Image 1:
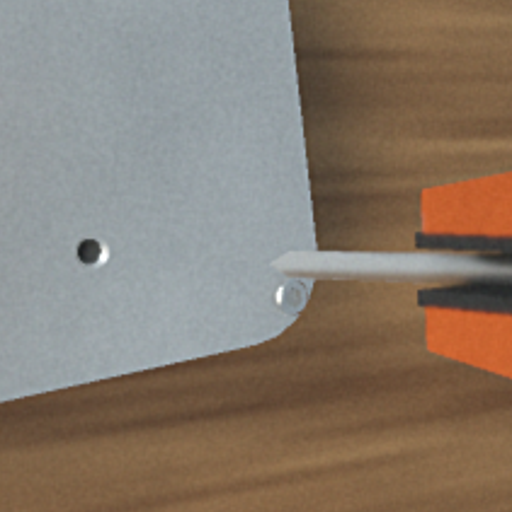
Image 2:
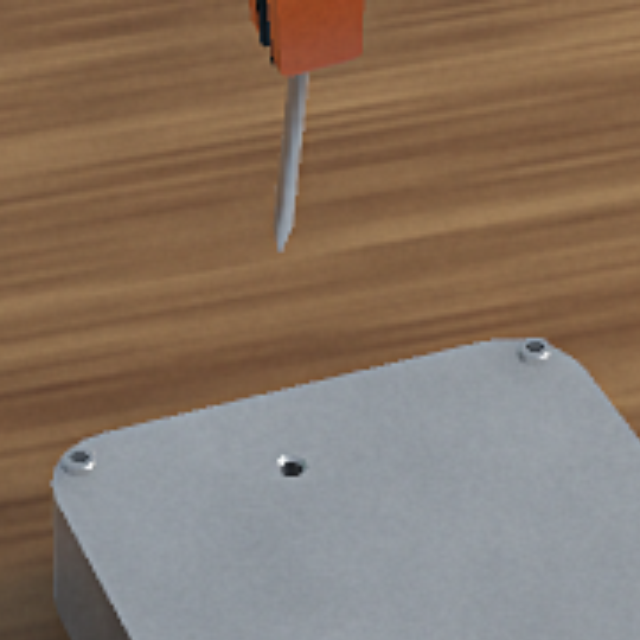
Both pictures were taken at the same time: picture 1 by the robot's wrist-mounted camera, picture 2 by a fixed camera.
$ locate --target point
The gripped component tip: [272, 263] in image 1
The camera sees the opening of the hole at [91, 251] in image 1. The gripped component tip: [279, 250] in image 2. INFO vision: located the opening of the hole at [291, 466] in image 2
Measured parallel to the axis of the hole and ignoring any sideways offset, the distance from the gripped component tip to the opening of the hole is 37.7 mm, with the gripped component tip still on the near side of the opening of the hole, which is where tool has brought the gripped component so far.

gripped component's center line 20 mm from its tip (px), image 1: [383, 267]
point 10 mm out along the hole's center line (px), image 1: [125, 255]
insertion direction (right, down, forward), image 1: [-0.49, 0.03, 0.87]
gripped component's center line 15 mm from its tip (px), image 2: [290, 155]
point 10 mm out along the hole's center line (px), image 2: [294, 410]
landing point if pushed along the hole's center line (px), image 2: [268, 471]
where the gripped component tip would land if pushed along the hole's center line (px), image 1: [116, 248]
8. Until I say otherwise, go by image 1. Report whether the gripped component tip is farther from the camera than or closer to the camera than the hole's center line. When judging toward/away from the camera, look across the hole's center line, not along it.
farther
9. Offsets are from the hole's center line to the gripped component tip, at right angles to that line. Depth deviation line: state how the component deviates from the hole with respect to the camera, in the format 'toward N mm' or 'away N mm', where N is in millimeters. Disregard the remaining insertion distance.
away 3.4 mm
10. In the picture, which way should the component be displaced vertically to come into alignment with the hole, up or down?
Down
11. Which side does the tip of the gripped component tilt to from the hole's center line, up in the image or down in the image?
down
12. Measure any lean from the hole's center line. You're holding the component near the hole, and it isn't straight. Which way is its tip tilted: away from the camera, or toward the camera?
away
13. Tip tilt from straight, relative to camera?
2° away from the camera.
